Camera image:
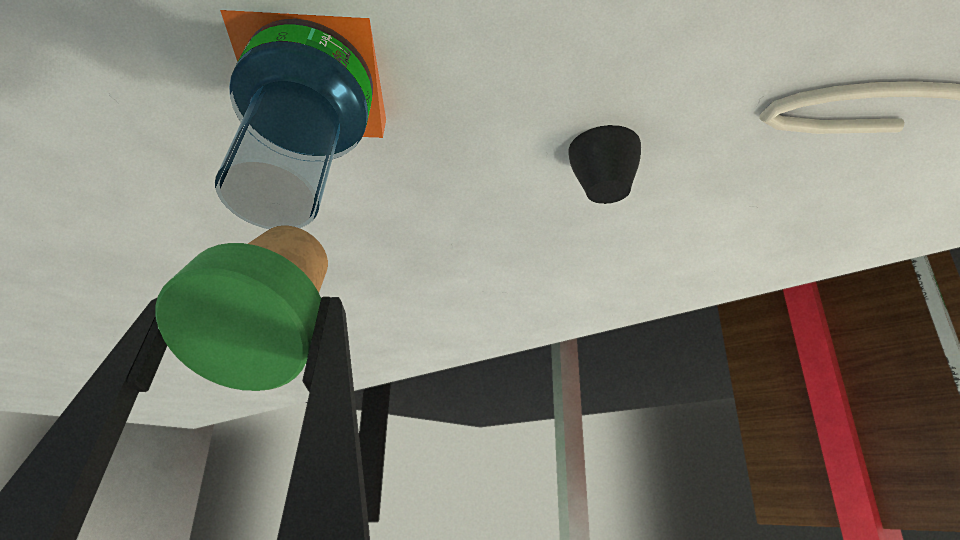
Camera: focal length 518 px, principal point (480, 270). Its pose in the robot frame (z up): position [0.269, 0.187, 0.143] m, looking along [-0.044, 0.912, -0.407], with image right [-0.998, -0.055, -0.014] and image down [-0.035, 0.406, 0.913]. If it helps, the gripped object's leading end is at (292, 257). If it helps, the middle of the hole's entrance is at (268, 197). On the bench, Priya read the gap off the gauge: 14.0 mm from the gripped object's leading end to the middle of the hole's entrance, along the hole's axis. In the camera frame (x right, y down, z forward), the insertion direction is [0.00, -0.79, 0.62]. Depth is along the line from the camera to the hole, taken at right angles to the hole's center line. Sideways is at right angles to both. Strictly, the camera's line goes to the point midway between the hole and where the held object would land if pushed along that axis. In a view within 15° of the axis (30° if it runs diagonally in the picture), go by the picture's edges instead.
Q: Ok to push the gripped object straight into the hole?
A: No. Swing the gripped object's back end 13.6° right and 16.7° away from the camera, pivoting on its leading end. Shift the gripped object 11 mm left and 6 mm towards the camera. Then guide it straight in.
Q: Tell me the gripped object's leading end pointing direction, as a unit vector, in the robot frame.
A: [-0.10, 0.57, -0.82]
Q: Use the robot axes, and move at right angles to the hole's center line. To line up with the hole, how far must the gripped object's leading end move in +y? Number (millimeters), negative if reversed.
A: -10
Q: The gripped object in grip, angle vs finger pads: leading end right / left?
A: right
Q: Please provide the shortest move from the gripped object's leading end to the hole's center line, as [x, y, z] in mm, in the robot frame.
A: [7.8, -9.6, -2.4]
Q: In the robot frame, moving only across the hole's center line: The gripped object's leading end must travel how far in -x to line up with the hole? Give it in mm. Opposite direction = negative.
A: -8
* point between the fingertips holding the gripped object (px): (251, 301)
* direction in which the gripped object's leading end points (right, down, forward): [0.08, -0.51, 0.85]
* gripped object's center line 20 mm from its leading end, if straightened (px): (275, 316)
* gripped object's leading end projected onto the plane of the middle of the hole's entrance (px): (303, 221)
